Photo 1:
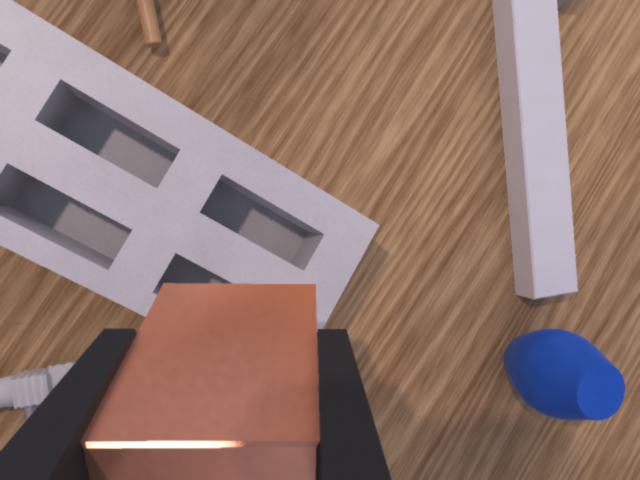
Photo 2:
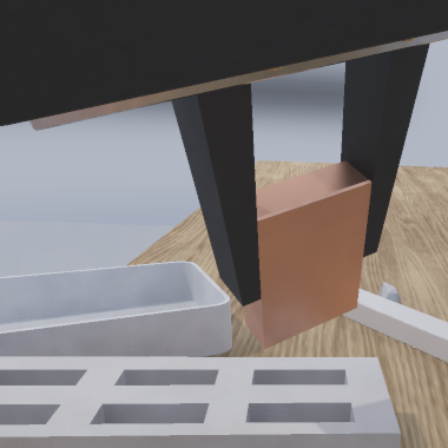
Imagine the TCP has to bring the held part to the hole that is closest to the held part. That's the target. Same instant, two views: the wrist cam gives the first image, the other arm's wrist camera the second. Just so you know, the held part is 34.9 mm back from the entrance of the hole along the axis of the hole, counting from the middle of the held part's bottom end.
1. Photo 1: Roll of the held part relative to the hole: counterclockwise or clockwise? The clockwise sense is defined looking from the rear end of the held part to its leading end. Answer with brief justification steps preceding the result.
Across its leading end, its midline runs from [169, 304] to [312, 305]
Matched to the hole, that would run from [176, 270] to [301, 336]
So it's rolled about 32° counterclockwise
Answer: counterclockwise

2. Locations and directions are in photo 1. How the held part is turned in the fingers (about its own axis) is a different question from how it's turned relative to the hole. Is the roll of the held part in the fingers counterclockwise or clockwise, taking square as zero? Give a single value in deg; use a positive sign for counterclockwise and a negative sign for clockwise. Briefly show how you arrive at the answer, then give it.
Across its leading end, its midline runs from [169, 304] to [312, 305]
Square in the fingers, that would run from [169, 304] to [312, 305]
So it's rolled about 0°
Answer: 0

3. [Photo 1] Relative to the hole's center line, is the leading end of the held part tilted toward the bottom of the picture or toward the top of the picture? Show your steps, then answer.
Leading end at [241, 304]
50 mm back along its center line: [205, 464]
If it were straight, that would be at [272, 359]
The difference has a component of 109.6 px toward the bottom of the picture
At about 6.03 px/mm, that's 109.6 / 6.03 = 18.2 mm
Its rear end leans asin(18.2 / 50) = 21° that way, so its leading end points toward the top of the picture
Answer: up

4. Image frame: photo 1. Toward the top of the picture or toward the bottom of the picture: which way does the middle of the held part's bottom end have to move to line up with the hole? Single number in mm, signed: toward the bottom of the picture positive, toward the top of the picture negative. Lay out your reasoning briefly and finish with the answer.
Leading end at [241, 304], hole at [219, 301]
Gap along the axis ≈ 34.9 mm
Pushed straight in, it lands at [230, 285]
Its miss has a component of 15.2 px toward the top of the picture
Scale that way ≈ 3.12 px/mm
Offset = 15.2 / 3.12 = 4.9 mm
Answer: +4.9

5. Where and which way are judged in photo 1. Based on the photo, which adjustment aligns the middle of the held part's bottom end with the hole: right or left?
left

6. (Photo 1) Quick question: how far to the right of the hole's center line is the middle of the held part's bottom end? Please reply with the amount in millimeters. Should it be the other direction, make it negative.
+3.5

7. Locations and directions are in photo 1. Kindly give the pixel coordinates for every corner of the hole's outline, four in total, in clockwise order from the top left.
[175, 252], [282, 309], [261, 347], [152, 292]

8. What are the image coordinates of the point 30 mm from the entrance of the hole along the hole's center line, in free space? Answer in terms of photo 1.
[226, 320]

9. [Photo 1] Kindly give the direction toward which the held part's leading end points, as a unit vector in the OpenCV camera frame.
[-0.03, -0.40, 0.92]

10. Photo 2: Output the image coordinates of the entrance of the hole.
[300, 412]

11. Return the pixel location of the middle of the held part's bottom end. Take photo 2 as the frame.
[302, 317]

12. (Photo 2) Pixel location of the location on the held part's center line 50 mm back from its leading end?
[304, 193]

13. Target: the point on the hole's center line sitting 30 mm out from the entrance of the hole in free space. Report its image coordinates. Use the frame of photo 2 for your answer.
[300, 336]

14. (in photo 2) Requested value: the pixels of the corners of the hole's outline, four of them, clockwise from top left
[248, 403], [351, 402], [354, 422], [245, 422]

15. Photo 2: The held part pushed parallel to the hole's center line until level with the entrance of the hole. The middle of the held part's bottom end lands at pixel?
[302, 404]
